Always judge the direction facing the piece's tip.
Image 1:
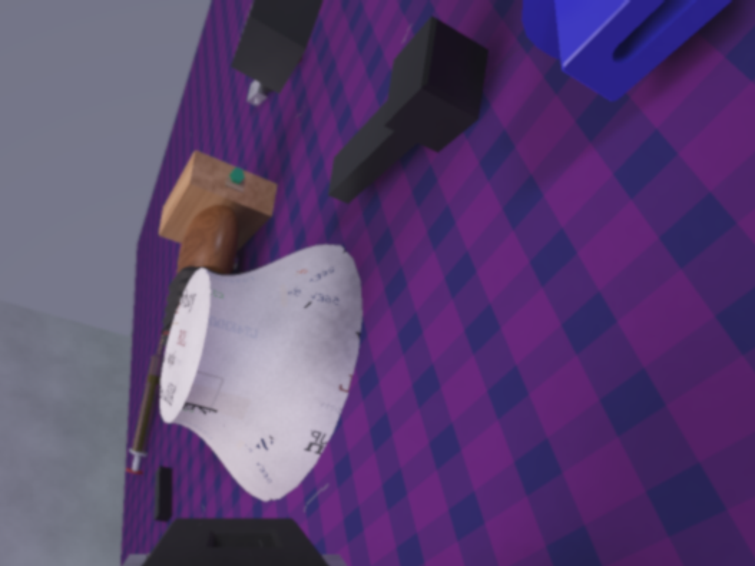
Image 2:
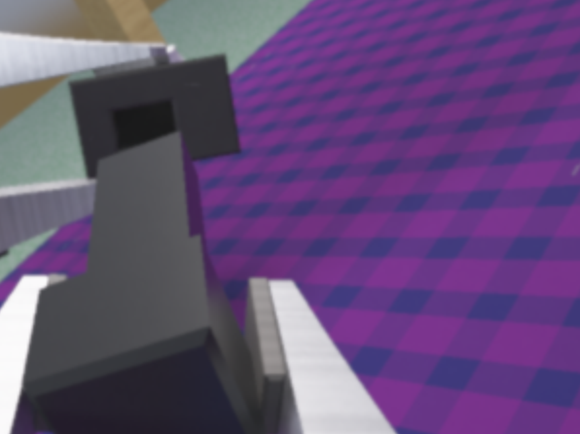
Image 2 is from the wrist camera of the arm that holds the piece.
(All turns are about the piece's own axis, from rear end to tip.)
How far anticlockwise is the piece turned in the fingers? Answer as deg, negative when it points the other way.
-22

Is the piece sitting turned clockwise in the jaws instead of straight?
Yes
